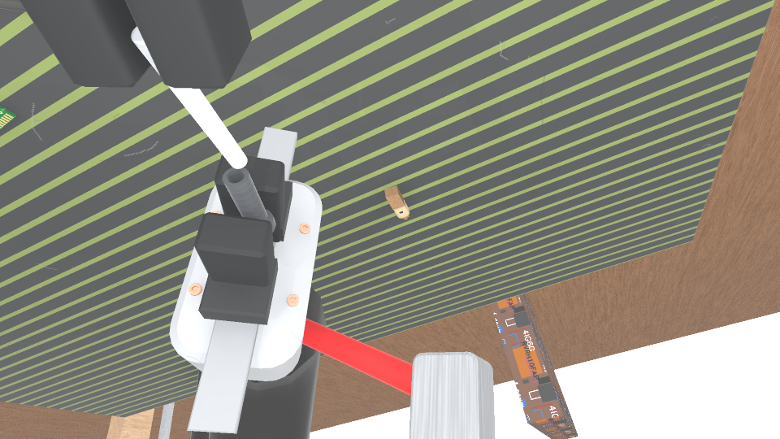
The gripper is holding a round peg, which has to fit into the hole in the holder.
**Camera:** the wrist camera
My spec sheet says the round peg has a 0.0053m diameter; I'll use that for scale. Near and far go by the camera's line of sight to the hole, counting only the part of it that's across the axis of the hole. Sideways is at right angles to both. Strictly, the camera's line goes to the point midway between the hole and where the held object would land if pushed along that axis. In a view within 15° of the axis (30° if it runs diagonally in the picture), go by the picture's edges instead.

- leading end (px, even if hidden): (239, 161)
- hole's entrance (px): (235, 176)
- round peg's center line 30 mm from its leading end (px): (194, 101)
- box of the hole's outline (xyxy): [226, 169, 244, 183]
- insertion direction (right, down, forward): [0.01, 0.56, 0.83]
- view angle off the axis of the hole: 45°
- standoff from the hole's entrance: 2.1 mm
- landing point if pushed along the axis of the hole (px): (241, 166)
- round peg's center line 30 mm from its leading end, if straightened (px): (201, 80)

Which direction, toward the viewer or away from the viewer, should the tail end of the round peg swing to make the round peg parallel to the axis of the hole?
away

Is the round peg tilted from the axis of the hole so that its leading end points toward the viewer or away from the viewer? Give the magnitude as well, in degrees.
away, 11°

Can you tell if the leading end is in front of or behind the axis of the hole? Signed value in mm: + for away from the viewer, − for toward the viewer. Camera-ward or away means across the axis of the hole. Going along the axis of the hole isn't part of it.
3.0

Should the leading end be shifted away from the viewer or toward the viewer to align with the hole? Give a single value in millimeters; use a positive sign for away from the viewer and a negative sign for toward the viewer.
-3.0

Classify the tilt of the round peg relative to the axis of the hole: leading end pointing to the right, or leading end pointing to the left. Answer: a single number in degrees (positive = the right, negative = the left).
7

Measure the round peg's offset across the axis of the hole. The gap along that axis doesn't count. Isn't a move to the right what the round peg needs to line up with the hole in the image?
No

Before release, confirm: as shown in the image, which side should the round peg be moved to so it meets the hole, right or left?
Left
